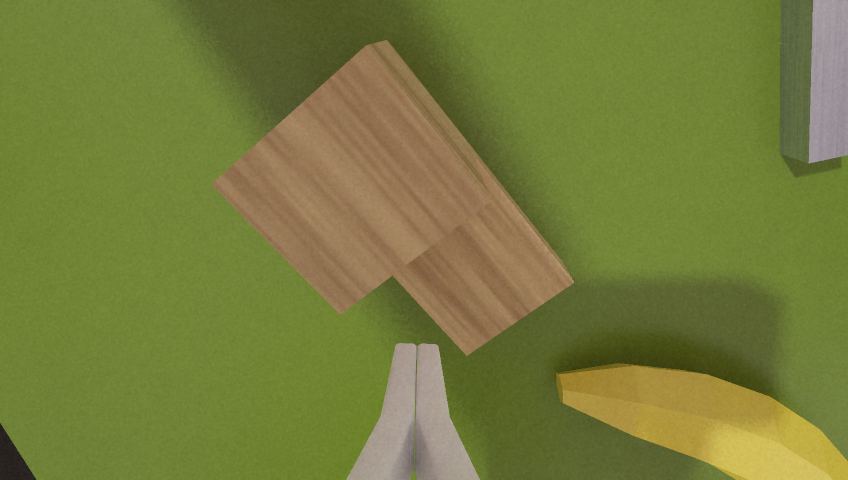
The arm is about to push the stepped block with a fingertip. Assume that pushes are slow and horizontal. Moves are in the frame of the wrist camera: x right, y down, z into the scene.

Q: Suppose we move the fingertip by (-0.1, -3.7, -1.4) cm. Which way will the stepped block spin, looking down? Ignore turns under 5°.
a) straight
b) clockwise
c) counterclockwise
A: a

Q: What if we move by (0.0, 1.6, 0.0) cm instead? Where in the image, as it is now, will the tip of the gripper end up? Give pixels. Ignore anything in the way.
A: (416, 438)
